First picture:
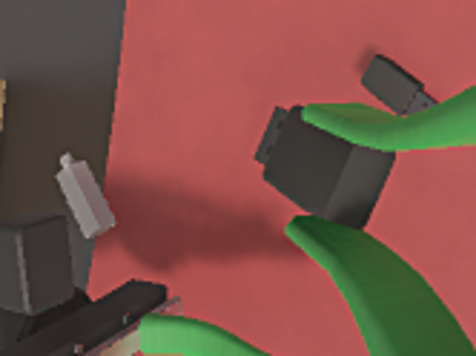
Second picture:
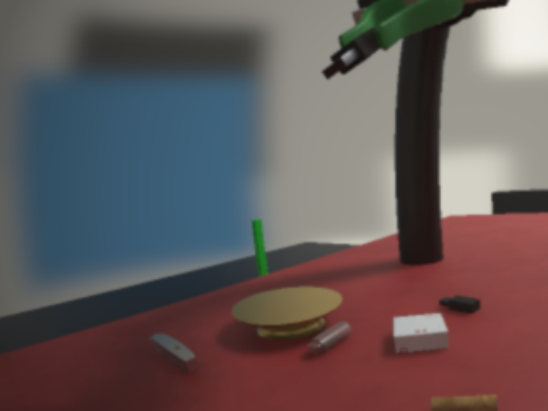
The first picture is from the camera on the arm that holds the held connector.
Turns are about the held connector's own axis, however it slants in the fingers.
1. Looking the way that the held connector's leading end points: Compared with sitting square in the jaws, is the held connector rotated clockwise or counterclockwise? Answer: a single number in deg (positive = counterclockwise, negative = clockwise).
-19
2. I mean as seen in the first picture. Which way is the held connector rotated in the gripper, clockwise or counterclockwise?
Clockwise
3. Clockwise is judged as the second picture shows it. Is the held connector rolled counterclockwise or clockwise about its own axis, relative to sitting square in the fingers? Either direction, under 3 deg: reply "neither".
Counterclockwise
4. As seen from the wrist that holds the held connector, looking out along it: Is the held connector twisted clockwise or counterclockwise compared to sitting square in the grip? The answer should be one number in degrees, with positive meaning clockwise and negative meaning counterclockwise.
19
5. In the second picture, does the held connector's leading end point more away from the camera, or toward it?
Toward
